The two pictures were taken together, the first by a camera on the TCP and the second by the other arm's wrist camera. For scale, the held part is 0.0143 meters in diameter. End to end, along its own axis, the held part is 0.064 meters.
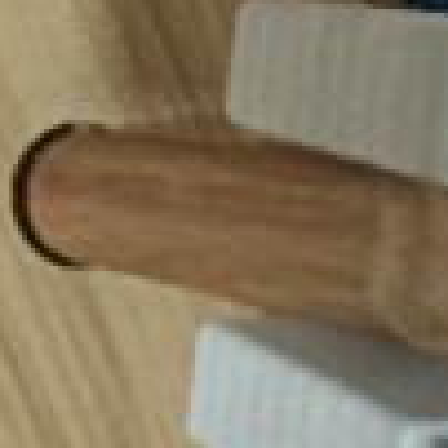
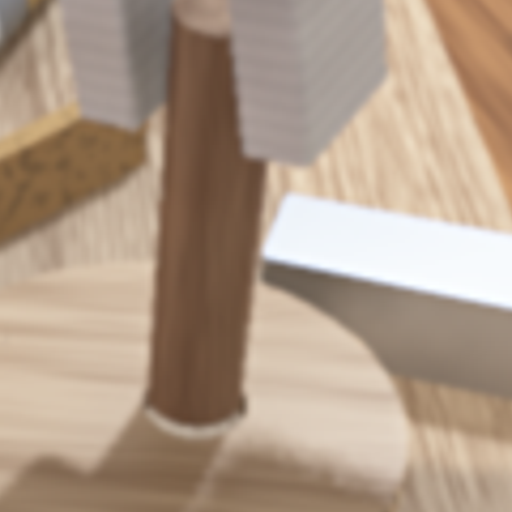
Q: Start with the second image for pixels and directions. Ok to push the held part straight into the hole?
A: Yes. It's lined up and straight, so guide it straight in.
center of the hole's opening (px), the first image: (79, 194)
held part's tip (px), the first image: (90, 196)
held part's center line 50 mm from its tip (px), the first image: (344, 235)
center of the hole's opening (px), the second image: (195, 402)
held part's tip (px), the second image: (194, 396)
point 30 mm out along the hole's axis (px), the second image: (210, 238)
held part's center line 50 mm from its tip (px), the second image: (220, 104)
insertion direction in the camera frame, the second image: [-0.03, 0.72, 0.69]
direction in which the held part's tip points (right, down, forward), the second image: [-0.02, 0.72, 0.69]
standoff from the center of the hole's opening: 1.6 mm
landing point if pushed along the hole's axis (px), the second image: (193, 403)
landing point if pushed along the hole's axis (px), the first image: (84, 195)

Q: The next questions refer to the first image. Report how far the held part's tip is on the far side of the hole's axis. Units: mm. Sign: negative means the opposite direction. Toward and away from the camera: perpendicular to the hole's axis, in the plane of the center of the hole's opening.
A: +0.5
